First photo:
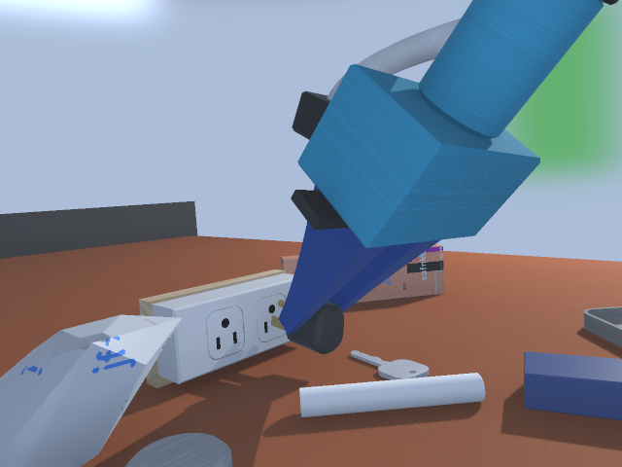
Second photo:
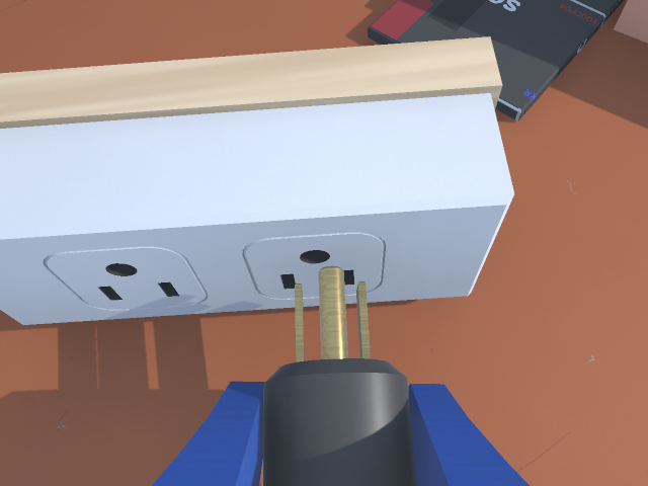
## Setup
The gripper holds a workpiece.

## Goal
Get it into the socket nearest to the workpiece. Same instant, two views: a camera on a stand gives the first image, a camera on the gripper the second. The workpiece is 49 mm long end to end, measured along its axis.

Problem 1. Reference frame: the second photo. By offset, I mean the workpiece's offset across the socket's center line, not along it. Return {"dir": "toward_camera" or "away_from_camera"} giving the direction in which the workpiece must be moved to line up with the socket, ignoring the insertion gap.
{"dir": "away_from_camera"}
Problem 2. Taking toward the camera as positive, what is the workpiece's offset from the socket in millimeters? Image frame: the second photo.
4.4 mm
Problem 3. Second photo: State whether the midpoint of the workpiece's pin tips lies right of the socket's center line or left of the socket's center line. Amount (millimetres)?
Right, 2.6 mm
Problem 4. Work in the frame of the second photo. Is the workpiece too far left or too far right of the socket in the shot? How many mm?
Right, 2.6 mm
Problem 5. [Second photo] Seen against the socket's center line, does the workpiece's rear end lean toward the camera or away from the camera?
Away
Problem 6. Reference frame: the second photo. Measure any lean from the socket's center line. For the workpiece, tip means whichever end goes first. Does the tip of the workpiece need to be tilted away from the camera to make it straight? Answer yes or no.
yes
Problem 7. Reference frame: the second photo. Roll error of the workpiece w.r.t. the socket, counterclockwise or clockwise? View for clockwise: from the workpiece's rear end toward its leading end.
Clockwise
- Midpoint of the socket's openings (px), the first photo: [272, 317]
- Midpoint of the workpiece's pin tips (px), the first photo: [279, 311]
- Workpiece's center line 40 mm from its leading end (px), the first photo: [322, 326]
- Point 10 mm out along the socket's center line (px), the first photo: [282, 319]
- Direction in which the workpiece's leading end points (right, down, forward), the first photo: [-0.72, -0.13, 0.69]
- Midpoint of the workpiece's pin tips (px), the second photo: [330, 278]
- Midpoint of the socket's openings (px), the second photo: [316, 269]
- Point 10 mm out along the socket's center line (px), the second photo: [318, 315]
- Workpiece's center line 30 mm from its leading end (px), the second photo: [337, 439]
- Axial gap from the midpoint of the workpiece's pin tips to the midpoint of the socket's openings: 4.2 mm
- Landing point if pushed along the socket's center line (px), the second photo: [329, 259]
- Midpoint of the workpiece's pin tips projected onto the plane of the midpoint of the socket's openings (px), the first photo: [275, 310]
